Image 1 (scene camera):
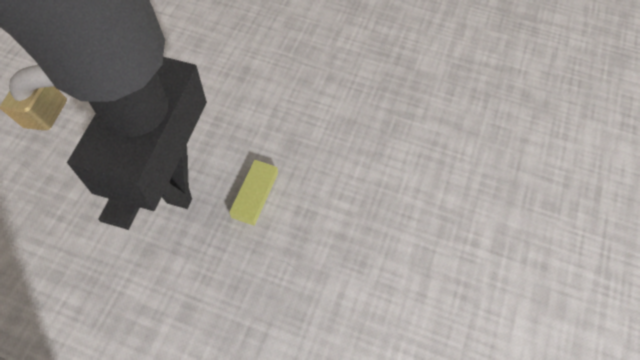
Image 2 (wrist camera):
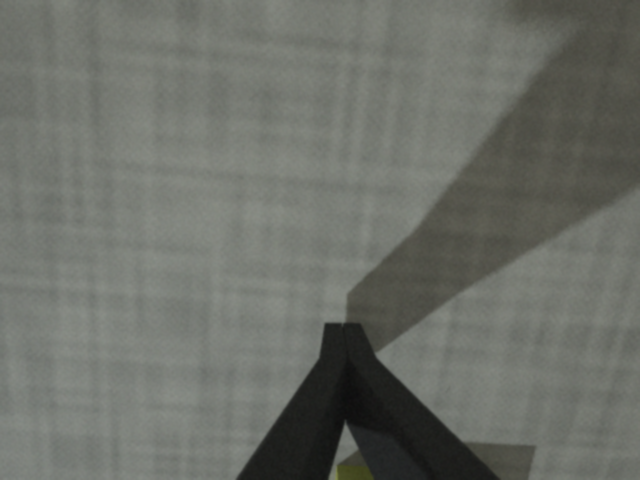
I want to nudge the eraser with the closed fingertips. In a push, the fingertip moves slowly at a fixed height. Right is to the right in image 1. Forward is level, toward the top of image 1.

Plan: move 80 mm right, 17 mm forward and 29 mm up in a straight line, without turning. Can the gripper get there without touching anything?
Yes.
